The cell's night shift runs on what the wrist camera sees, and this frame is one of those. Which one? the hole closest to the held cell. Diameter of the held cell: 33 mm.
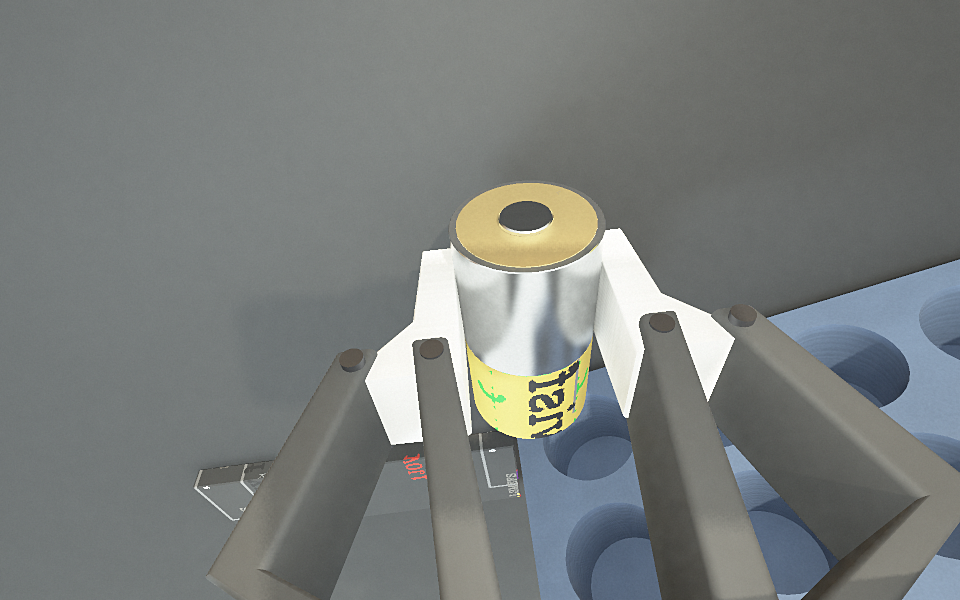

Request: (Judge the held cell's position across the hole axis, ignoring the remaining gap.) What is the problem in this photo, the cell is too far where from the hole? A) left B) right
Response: A
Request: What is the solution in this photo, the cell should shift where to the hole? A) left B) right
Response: B
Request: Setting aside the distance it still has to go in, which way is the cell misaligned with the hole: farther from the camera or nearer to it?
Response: Nearer
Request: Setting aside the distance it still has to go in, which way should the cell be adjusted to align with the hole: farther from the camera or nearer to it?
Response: Farther
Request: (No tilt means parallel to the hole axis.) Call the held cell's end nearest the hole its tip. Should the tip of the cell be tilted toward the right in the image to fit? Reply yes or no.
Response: yes
